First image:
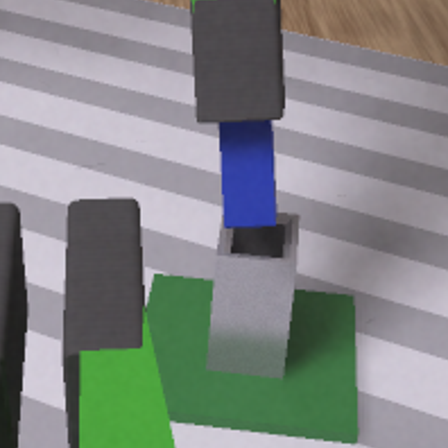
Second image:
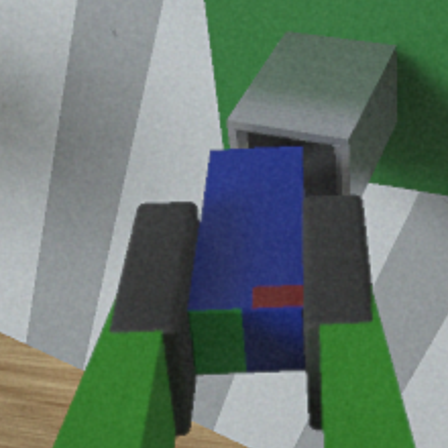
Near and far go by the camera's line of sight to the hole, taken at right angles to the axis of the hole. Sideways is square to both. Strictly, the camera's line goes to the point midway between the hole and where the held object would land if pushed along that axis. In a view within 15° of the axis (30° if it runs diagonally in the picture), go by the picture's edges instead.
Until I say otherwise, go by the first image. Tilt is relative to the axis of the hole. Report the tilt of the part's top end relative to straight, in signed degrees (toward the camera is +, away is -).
-20°
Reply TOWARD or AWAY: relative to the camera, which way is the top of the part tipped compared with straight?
AWAY
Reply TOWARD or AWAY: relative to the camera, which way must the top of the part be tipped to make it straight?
TOWARD
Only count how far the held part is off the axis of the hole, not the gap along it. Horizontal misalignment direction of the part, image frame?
left
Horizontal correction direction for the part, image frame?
right
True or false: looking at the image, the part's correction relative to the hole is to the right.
True
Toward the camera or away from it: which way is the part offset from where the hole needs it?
Toward
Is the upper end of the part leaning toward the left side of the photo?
Yes
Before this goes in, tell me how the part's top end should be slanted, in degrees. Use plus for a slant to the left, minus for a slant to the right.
-9°
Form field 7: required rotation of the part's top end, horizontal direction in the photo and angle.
Right, 9°
